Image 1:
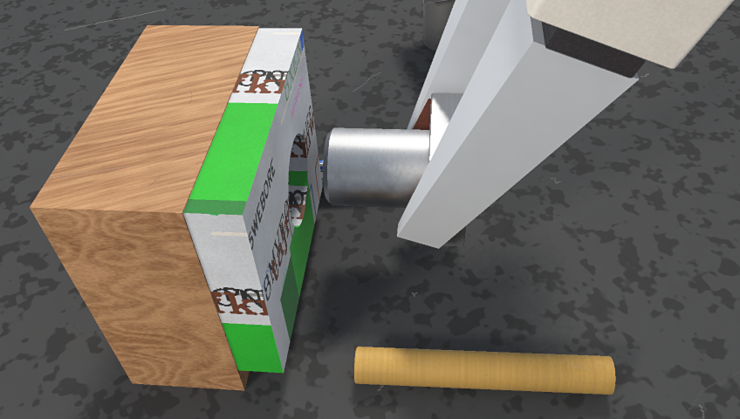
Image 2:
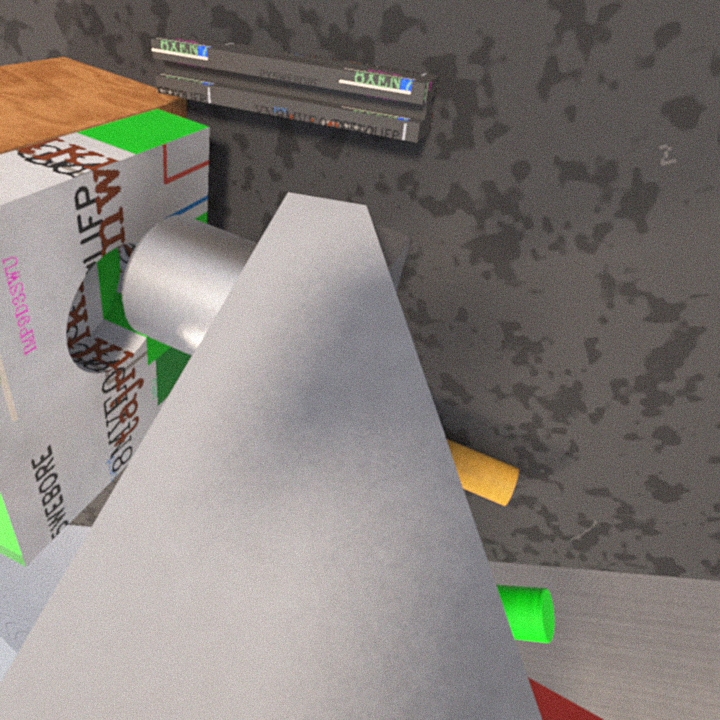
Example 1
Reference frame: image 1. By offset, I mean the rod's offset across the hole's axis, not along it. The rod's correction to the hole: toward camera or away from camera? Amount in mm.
Toward camera, 12 mm.

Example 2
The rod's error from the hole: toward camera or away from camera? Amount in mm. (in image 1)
Away from camera, 12 mm.

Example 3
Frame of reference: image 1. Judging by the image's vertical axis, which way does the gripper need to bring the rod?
Down

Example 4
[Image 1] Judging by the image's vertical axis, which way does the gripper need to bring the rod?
Down
